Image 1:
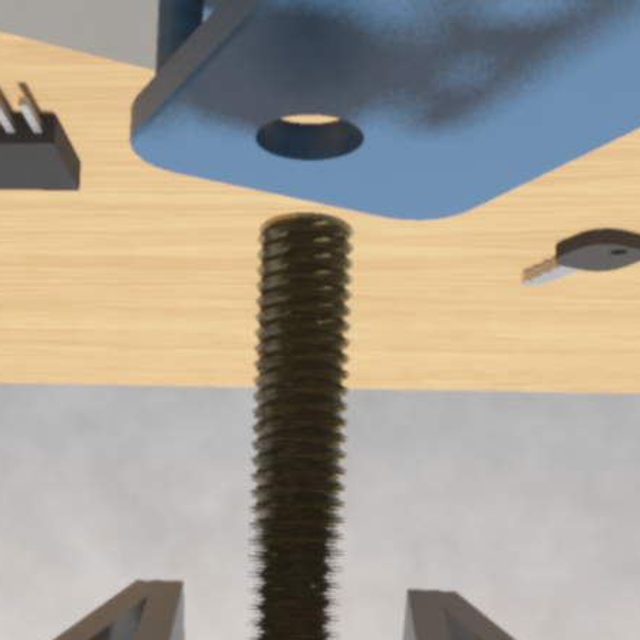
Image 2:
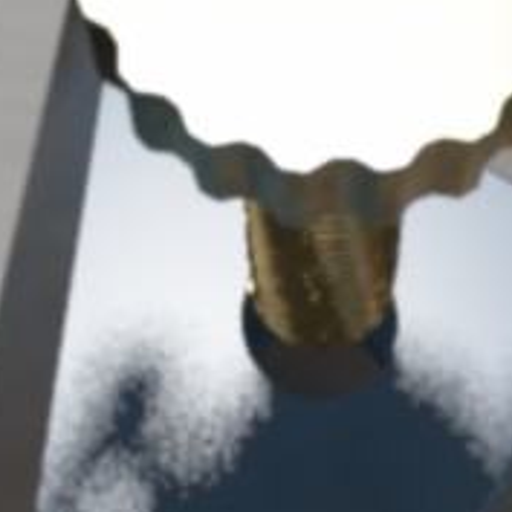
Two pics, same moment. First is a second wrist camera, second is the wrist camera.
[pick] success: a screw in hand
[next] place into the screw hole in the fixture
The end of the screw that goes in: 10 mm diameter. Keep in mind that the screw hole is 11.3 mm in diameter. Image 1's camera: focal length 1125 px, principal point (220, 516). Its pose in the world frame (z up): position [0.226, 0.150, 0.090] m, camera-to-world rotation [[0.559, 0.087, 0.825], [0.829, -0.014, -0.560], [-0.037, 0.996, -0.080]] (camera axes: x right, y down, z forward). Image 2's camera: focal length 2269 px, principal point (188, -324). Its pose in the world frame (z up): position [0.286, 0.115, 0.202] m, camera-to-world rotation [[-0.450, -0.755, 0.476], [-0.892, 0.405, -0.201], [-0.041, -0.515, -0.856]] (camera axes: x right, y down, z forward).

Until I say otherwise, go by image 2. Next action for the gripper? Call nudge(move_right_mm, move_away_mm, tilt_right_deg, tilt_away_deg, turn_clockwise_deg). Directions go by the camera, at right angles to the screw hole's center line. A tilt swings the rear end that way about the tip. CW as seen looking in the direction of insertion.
nudge(-0.1, -0.1, 0, 0, 0)
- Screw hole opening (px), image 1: (309, 139)
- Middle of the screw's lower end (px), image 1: (306, 227)
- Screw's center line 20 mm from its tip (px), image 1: (299, 419)
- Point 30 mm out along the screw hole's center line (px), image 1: (300, 425)
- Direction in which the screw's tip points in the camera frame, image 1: [0.04, -1.00, 0.08]
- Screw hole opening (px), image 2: (319, 318)
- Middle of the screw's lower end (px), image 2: (321, 278)
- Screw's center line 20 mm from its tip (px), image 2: (324, 182)
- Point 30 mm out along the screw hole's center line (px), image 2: (323, 180)
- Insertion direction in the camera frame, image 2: [0.04, 0.52, 0.86]
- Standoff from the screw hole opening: 9.4 mm
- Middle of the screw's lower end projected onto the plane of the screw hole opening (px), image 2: (320, 317)
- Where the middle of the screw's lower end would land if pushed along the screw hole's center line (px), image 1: (308, 139)
